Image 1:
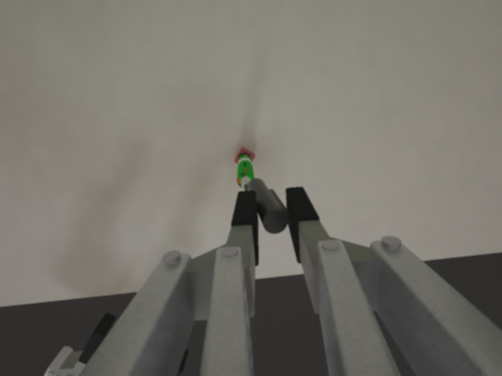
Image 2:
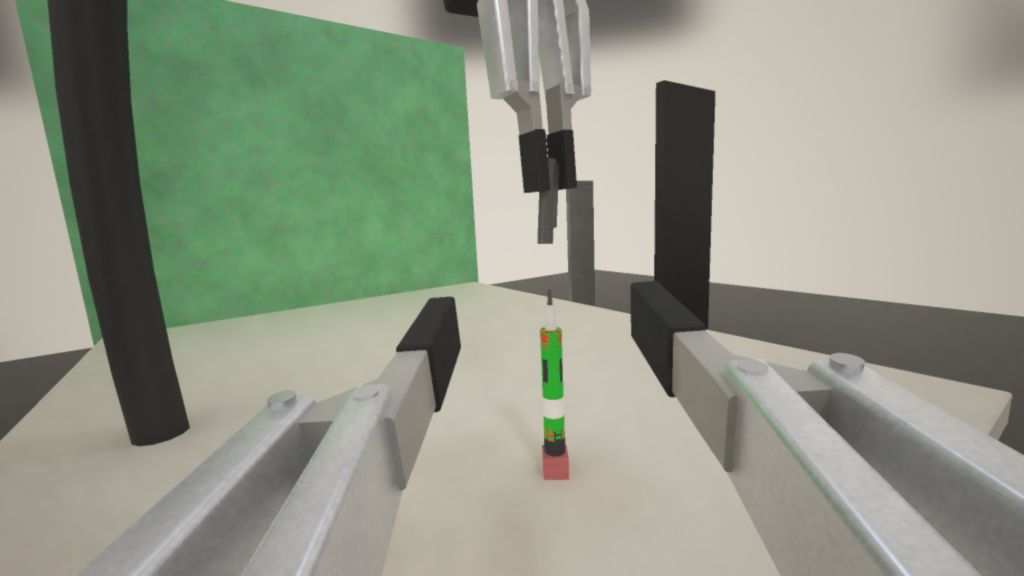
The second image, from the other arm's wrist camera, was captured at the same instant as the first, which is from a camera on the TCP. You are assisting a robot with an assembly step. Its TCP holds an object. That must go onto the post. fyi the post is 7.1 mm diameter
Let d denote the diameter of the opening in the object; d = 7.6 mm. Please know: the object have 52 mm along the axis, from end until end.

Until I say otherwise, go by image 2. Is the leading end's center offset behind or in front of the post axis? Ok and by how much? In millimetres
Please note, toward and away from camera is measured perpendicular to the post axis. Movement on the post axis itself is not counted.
12.2 mm behind
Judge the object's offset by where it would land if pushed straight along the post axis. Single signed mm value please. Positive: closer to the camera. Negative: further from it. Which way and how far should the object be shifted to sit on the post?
12.2
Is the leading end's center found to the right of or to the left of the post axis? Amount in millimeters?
1.7 mm left
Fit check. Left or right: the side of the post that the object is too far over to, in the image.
Left
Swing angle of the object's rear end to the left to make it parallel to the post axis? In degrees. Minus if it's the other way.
+4
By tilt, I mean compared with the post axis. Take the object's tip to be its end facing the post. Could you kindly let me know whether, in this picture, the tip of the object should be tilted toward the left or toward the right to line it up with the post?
The tip should be tilted toward the right.
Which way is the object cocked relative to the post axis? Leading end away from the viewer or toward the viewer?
Toward
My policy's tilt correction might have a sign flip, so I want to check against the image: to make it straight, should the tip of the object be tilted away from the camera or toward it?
The tip should be tilted away from the camera.
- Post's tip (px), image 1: [246, 190]
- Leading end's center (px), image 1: [256, 186]
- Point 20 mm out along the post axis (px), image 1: [246, 200]
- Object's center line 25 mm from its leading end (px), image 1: [263, 200]
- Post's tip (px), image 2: [549, 288]
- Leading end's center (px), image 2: [545, 243]
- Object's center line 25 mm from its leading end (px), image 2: [546, 203]
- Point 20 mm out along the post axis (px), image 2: [548, 256]
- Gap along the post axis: 26.7 mm
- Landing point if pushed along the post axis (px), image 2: [546, 285]
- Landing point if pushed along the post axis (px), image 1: [254, 174]
